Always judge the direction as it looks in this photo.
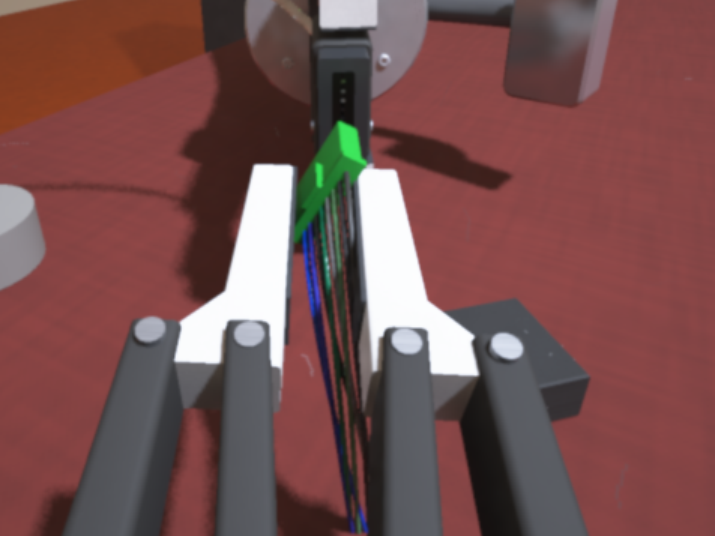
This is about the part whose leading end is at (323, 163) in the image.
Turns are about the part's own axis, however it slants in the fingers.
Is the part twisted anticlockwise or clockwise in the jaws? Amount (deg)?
Clockwise, 26°

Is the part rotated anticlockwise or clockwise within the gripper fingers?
Clockwise
